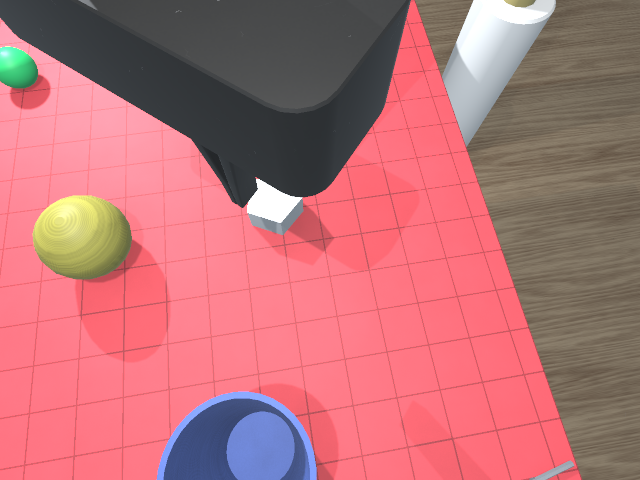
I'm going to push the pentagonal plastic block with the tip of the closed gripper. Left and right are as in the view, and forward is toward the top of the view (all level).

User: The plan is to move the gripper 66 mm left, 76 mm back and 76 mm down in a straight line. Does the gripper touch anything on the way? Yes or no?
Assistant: No
